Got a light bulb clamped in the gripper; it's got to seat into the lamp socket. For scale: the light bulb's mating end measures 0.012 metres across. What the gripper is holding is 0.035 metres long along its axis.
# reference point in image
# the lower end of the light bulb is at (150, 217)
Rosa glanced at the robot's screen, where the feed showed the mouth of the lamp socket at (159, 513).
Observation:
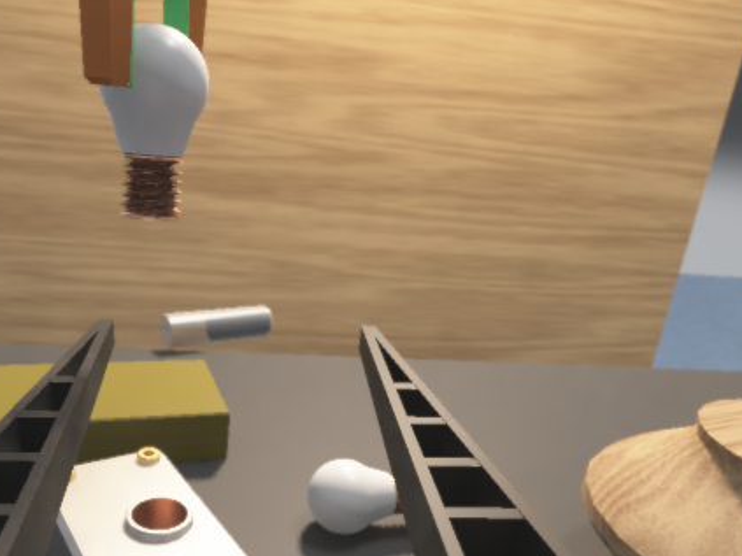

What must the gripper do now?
Swing the light bulb's upper end 5° toward the viewer, pivoting on its bottom. Move the light bulb 3.8 mm to the right and 3.9 mm toward the viewer. Then slide it straight in.
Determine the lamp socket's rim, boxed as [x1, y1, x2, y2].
[131, 497, 188, 530]
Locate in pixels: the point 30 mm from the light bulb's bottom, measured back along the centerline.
(155, 54)
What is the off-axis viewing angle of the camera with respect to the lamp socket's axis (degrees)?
55°
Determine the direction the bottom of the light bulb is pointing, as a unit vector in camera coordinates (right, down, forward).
[-0.08, 0.96, 0.25]
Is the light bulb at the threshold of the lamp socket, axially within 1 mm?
No
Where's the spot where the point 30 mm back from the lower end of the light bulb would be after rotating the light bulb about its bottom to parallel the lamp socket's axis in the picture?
(154, 53)
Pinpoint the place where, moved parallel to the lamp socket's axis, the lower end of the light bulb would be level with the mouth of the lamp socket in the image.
(143, 503)
